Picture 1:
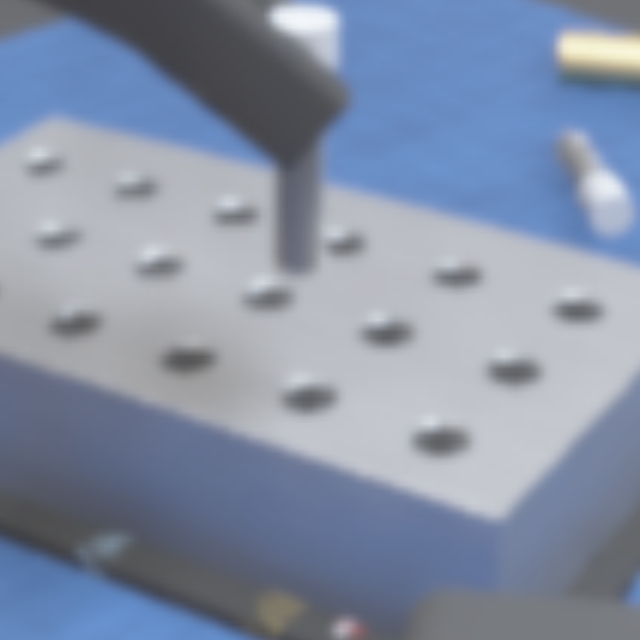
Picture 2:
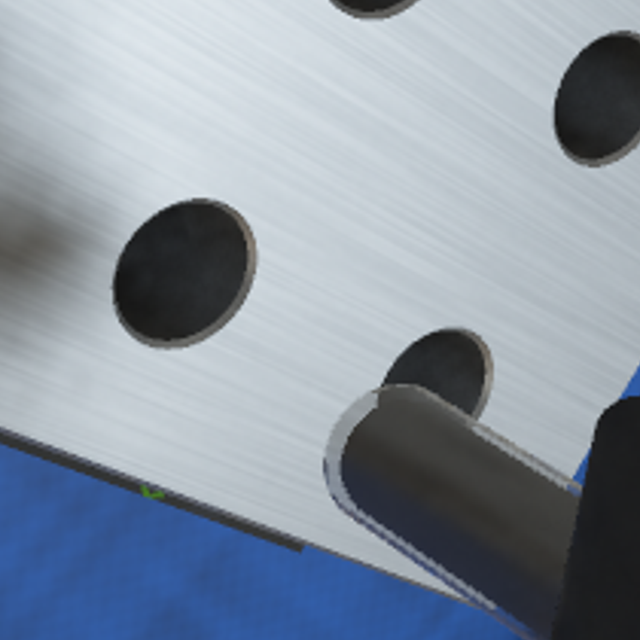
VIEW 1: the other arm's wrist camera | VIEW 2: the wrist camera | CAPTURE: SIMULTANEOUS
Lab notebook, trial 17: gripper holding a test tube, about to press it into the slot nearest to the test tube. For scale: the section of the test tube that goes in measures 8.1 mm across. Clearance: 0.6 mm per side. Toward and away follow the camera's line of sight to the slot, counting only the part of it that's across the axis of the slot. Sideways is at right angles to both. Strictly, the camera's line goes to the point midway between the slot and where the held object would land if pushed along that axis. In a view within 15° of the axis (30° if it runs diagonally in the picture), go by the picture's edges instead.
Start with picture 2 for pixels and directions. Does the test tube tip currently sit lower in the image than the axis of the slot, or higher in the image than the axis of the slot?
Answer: Lower
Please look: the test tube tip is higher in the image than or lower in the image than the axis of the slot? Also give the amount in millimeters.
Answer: Lower, 1.4 mm
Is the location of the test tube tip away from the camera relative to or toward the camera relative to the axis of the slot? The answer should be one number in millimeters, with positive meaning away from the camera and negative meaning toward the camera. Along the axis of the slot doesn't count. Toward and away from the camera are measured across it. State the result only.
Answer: -0.4
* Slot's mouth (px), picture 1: (308, 396)
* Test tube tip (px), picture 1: (297, 270)
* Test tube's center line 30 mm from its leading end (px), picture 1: (300, 83)
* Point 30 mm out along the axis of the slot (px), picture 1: (304, 225)
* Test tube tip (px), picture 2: (378, 446)
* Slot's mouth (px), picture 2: (186, 274)
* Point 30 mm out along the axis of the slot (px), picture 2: (473, 484)
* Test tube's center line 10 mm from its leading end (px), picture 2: (491, 520)
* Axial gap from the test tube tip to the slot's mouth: 22.9 mm
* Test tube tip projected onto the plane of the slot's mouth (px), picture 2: (168, 289)
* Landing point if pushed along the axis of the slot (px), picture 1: (301, 399)
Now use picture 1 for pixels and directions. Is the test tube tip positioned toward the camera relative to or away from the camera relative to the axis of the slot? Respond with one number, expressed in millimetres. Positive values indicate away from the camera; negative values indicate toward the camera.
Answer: -0.8
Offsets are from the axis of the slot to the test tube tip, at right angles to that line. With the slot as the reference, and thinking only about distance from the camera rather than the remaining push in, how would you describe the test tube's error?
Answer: Closer to the camera than the target
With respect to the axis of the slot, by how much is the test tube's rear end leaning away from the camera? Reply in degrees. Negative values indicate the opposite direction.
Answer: 1
